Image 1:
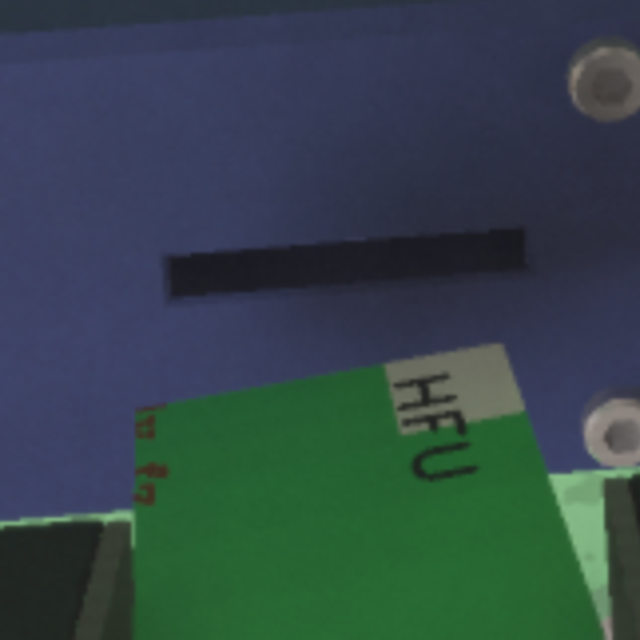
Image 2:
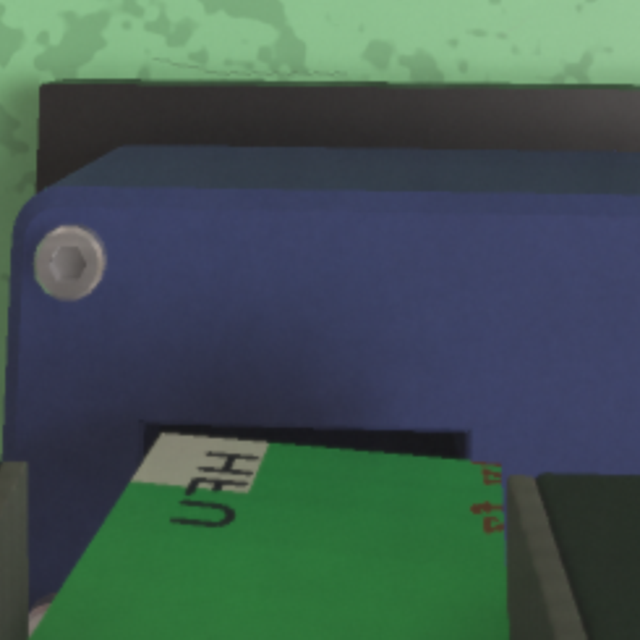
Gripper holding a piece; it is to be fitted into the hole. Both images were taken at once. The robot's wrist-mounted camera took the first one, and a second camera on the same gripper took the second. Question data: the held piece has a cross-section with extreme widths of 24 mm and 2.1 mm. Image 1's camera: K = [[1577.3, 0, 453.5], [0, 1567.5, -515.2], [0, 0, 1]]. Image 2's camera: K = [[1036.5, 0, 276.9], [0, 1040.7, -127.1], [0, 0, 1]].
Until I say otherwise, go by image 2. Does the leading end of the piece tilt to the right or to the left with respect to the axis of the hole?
right

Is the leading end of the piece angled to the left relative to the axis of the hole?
no

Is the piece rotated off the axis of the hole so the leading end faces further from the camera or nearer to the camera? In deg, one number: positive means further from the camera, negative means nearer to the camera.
-5

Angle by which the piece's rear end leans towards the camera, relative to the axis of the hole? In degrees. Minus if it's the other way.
-5

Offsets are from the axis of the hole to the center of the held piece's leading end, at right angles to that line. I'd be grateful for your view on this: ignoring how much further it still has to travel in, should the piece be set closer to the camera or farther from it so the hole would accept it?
farther

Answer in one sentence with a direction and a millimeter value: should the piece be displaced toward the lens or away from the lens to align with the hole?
It should be displaced 2.6 mm away from the lens.
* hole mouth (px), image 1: (349,266)
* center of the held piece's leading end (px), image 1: (323,388)
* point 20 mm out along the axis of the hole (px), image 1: (344,493)
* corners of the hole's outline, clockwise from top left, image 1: (166,259), (526,230), (528,273), (170,302)
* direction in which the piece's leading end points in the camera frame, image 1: [-0.19, -0.09, 0.98]
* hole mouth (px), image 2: (303,452)
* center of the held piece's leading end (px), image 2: (326,462)
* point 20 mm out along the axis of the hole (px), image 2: (297,589)
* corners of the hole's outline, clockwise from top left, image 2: (143,425), (466,434), (467,480), (142,471)
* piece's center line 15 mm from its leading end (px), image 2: (289,591)
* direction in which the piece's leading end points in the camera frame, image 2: [0.19, 0.07, 0.98]
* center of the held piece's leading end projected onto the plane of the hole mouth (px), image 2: (326,418)
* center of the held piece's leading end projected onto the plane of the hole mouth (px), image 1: (326,300)
